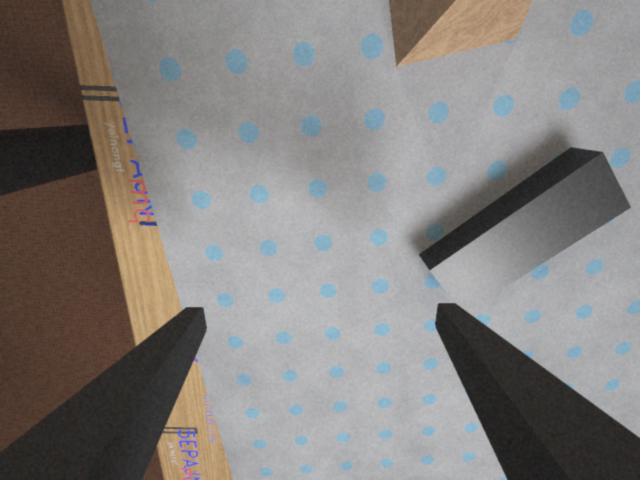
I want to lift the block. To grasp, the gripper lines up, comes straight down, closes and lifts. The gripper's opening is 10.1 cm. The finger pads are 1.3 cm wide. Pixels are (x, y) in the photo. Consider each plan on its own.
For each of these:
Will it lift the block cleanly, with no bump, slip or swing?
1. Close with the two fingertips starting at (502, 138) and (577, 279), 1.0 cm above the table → Yes.
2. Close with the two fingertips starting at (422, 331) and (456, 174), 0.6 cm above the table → No.
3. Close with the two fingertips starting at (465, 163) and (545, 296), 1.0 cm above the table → Yes.
